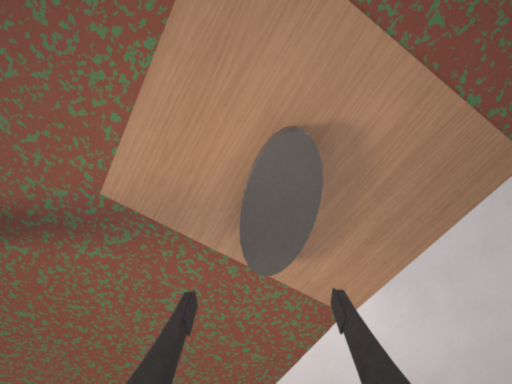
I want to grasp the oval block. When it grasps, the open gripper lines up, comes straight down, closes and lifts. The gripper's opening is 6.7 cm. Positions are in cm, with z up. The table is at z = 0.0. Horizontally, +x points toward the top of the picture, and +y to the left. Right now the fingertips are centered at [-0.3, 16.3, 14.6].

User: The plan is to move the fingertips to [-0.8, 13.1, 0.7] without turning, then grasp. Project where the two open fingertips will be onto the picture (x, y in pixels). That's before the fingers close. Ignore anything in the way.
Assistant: [259, 191] and [324, 189]

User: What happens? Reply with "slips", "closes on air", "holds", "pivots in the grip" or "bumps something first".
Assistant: bumps something first
